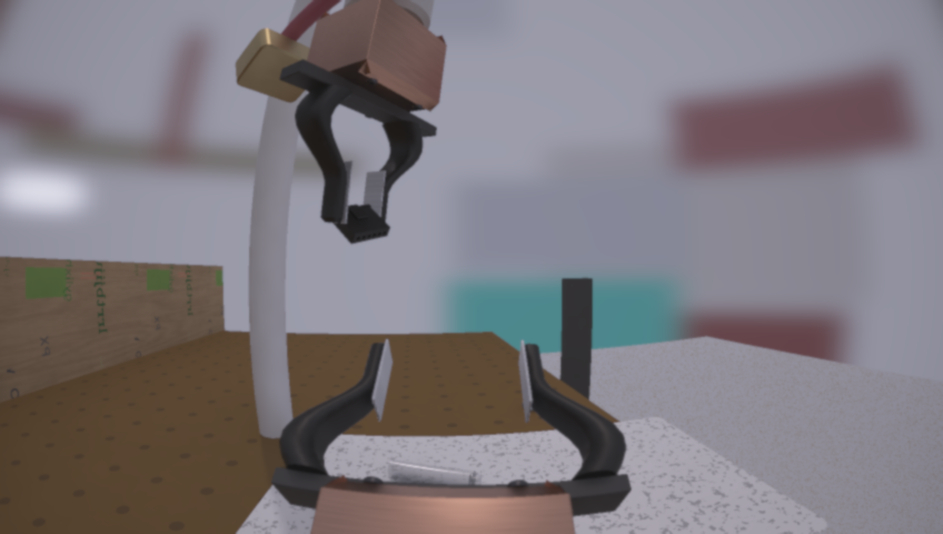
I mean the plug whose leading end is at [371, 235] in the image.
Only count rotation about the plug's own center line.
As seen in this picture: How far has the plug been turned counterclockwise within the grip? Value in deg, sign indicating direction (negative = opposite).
17
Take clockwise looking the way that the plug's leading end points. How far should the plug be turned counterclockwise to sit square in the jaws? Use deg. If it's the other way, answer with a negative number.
17
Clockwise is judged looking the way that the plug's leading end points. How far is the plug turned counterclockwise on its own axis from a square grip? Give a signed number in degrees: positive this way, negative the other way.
-17
